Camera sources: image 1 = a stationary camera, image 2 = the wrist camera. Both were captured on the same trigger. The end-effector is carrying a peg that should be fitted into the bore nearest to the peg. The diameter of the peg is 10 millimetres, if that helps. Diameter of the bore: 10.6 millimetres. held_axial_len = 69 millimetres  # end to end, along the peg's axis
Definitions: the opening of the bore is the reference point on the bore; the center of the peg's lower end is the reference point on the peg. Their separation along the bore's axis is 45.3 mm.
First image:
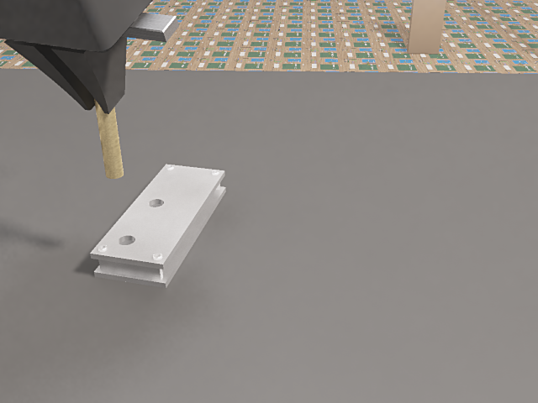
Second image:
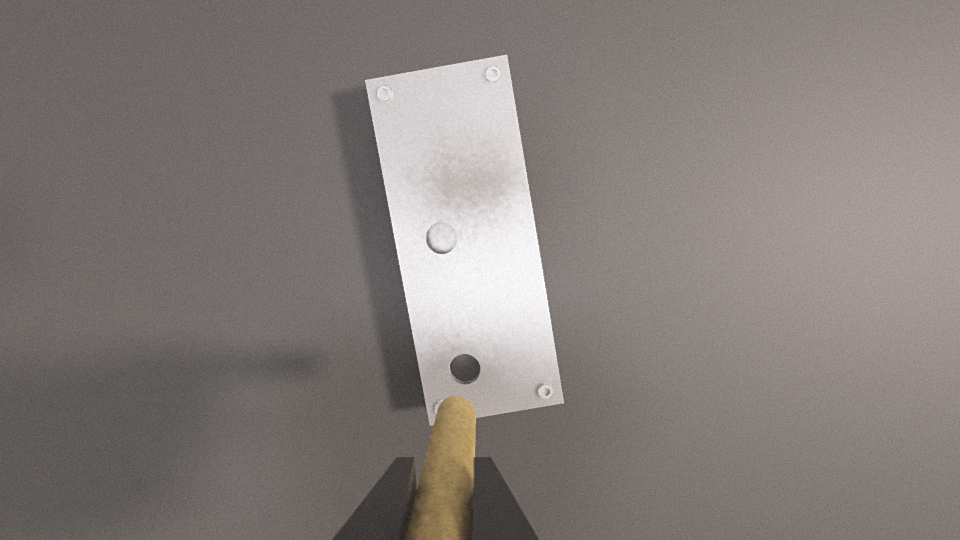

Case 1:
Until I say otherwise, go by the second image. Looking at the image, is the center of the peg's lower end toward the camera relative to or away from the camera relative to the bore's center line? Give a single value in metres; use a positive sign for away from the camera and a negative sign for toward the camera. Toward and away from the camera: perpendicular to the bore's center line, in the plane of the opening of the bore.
-0.0003

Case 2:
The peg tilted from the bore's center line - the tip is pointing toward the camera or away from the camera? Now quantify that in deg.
Away, 2 deg

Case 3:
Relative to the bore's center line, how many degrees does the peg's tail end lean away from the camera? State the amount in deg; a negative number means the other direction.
-2

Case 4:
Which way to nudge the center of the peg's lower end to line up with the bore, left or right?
Right

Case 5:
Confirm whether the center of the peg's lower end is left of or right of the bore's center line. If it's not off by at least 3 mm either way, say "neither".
neither

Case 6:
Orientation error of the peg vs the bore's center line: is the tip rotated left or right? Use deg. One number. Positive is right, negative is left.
0
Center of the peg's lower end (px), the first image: [114, 174]
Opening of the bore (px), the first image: [126, 240]
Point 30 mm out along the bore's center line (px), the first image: [119, 198]
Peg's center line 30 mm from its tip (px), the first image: [107, 126]
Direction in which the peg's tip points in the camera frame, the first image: [0.00, 0.87, 0.49]
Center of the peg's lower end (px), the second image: [456, 415]
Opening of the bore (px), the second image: [464, 369]
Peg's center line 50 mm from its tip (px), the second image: [442, 514]
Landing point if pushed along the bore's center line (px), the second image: [461, 367]
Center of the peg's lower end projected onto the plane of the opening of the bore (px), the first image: [125, 239]

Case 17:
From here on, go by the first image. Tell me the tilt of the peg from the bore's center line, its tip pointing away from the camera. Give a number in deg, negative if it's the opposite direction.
-2

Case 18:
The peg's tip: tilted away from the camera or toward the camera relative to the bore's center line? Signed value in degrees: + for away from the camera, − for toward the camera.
-2
